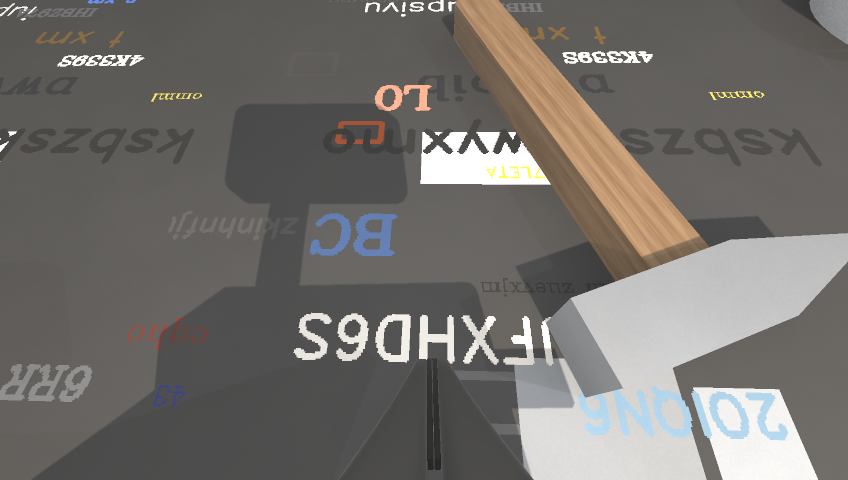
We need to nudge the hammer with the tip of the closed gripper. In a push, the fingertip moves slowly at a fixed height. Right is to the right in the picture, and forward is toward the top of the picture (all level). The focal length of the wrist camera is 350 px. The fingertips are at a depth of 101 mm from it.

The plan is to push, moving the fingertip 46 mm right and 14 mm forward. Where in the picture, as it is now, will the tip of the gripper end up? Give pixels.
[581, 314]

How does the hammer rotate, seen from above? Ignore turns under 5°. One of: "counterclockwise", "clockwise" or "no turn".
no turn
